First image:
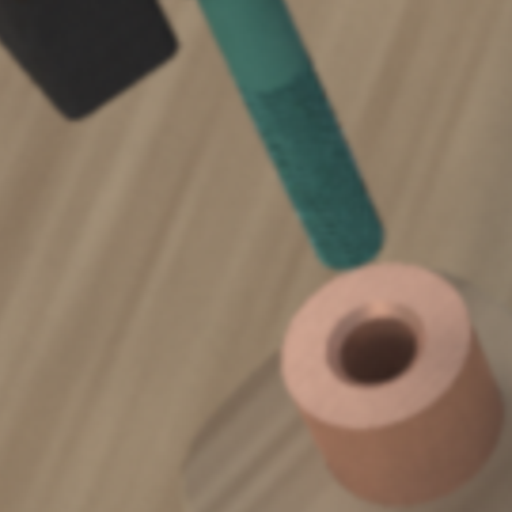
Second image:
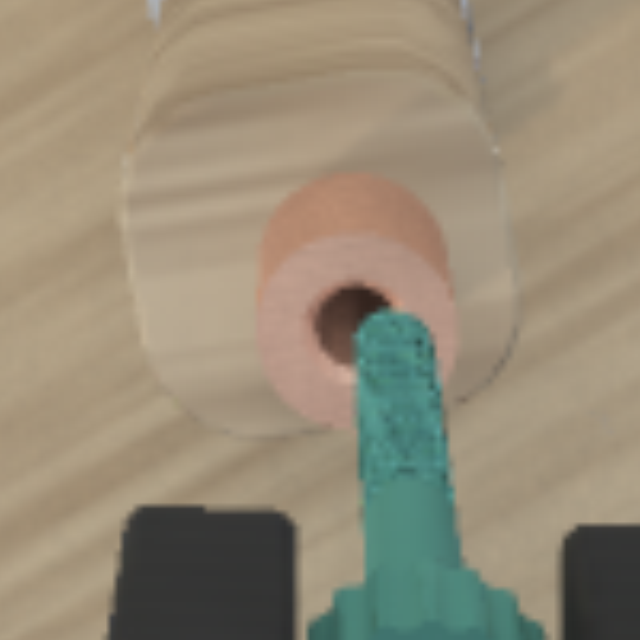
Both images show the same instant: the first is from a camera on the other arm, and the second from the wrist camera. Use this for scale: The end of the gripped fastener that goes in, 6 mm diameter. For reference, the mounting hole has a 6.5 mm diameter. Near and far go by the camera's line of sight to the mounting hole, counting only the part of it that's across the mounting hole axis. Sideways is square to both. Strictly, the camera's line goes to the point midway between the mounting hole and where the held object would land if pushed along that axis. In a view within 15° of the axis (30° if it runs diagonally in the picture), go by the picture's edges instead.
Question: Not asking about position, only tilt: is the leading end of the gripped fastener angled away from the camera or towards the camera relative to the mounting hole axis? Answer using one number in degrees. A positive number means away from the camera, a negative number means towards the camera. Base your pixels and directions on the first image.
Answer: 0
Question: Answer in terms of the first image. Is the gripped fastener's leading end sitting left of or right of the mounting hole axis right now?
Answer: right
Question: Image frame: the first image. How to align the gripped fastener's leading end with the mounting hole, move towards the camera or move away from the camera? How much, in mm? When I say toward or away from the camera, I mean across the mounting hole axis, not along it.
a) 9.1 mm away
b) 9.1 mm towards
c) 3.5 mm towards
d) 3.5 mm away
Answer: c
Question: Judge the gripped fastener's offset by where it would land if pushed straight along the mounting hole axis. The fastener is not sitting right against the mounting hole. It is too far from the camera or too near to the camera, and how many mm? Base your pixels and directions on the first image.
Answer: Too far from the camera, by 3.5 mm.
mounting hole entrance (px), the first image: (375, 344)
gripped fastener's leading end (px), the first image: (350, 242)
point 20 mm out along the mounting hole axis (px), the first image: (309, 200)
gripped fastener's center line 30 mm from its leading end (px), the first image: (243, 5)
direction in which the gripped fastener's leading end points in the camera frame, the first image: [0.20, 0.61, 0.77]
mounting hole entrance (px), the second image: (357, 332)
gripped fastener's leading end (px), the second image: (393, 347)
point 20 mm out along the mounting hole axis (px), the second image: (364, 467)
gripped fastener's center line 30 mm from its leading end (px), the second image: (415, 584)
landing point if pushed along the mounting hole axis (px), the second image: (389, 294)
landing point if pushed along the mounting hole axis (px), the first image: (378, 304)
